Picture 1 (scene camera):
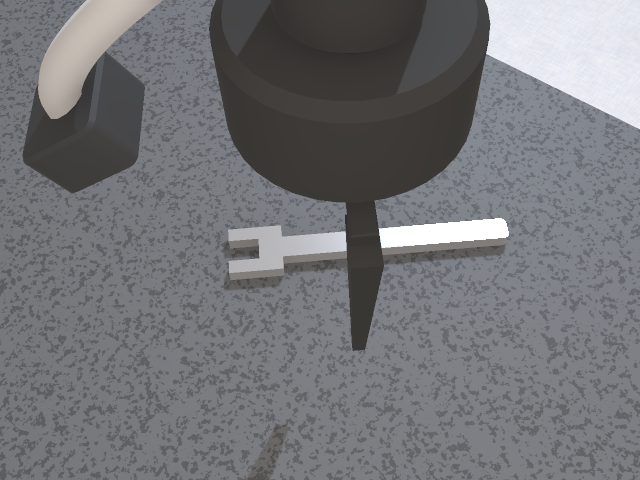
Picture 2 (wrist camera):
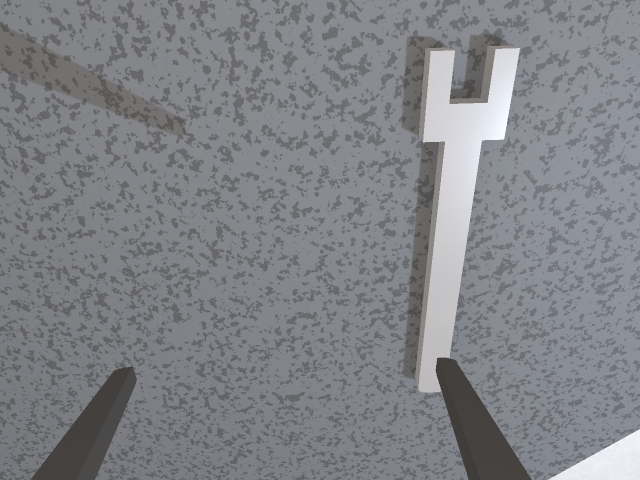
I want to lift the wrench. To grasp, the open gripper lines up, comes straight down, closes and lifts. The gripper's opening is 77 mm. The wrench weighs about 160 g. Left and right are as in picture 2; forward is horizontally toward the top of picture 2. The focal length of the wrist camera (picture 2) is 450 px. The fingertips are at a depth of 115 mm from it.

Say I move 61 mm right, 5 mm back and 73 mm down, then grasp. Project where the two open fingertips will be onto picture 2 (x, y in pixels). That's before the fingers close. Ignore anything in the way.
[350, 245] and [542, 239]

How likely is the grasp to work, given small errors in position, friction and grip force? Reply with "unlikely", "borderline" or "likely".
unlikely

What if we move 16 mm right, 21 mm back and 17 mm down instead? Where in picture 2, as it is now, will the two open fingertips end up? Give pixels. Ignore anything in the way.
[218, 381] and [464, 373]
